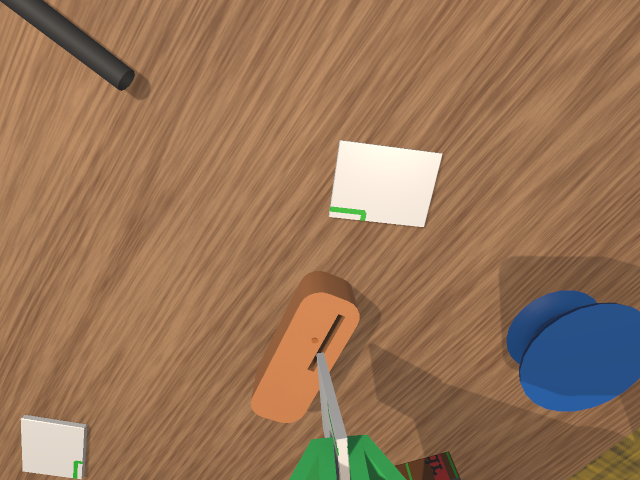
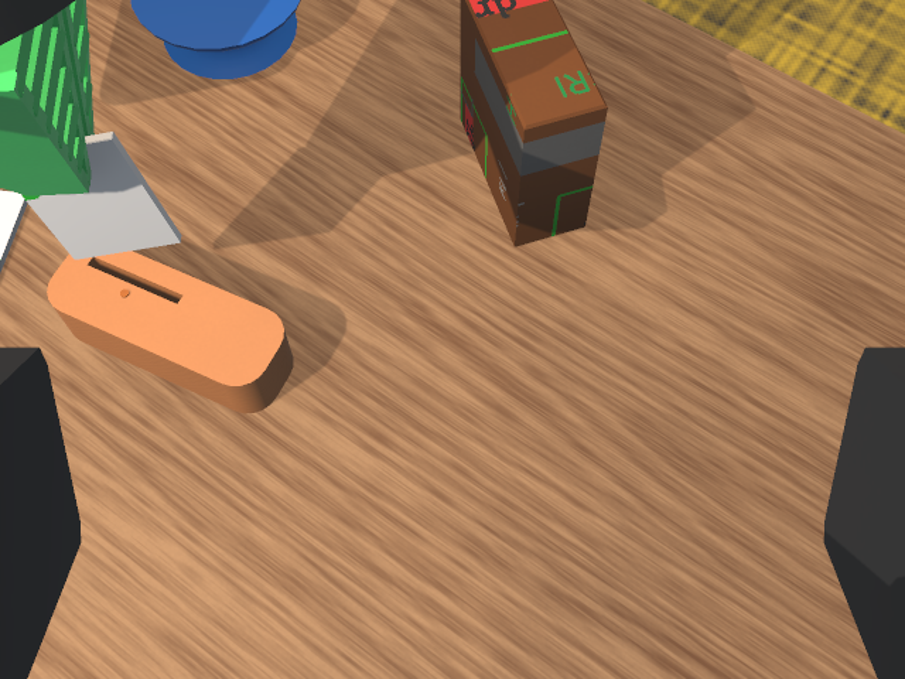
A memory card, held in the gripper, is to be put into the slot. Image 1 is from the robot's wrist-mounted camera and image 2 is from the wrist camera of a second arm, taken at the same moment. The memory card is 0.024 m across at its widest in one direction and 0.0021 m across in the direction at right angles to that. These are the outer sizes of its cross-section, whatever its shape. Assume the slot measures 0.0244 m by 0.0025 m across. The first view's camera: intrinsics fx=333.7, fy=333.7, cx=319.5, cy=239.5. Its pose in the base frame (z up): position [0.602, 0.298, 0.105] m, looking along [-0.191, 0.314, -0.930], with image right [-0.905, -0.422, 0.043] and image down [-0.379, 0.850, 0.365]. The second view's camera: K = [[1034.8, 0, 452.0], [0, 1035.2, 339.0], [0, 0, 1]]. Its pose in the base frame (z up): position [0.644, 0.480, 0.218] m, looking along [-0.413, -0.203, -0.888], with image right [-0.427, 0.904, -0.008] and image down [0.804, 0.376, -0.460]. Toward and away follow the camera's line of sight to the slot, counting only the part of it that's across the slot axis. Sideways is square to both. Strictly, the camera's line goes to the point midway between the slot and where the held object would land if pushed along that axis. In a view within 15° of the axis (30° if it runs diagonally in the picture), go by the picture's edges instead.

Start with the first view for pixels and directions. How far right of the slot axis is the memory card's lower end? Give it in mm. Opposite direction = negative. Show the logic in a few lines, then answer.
Leading end at (323, 390), slot at (325, 344)
Gap along the axis ≈ 16.1 mm
Pushed straight in, it lands at (320, 352)
Its miss has a component of 5.7 px left
Scale that way ≈ 3.0 px/mm
Offset = 5.7 / 3.0 = 1.9 mm
Answer: -1.9

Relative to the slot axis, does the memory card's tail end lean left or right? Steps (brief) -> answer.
Leading end at (323, 390)
20 mm back along its center line: (335, 444)
If it were straight, that would be at (327, 456)
The difference has a component of 8.7 px right
At about 4.28 px/mm, that's 8.7 / 4.28 = 2.0 mm
Its tail end leans asin(2.0 / 20) = 6° that way, so its leading end points left
Answer: right

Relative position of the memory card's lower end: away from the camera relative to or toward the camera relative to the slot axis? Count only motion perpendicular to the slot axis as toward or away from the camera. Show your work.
The first view: leading end at (323, 390), slot at (325, 344)
The second view: leading end at (128, 248), slot at (134, 280)
Let g be the gap along the axis, d the offset away from the first view's camera, and s the offset to the right in the first view
s ≈ -1.9 mm
In the first view it looks 12.7 mm out along the axis: 0.63 g + 0.78 d + 0.01 s = 12.7
In the second view it looks 6.6 mm out along the axis: 0.57 g - 0.38 d + 0.72 s = 6.6
Solving: g = 16.2 mm, d = 3.3 mm
Answer: away

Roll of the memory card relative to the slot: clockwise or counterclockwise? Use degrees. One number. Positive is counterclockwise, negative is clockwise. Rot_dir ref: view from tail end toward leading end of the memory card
29

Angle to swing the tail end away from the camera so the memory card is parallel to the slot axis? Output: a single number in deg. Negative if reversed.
10
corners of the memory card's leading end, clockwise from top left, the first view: (316, 353), (323, 352), (329, 425), (322, 426)
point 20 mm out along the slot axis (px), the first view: (329, 391)
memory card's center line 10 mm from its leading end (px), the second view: (106, 218)
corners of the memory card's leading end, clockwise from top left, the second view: (76, 252), (181, 235), (181, 243), (75, 260)
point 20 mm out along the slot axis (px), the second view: (108, 231)
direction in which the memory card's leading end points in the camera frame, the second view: [0.19, 0.53, 0.83]
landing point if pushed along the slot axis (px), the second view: (148, 286)

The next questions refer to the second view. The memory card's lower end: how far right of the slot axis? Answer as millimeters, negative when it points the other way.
2.0

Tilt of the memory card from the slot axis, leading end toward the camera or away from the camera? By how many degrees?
toward, 10 degrees
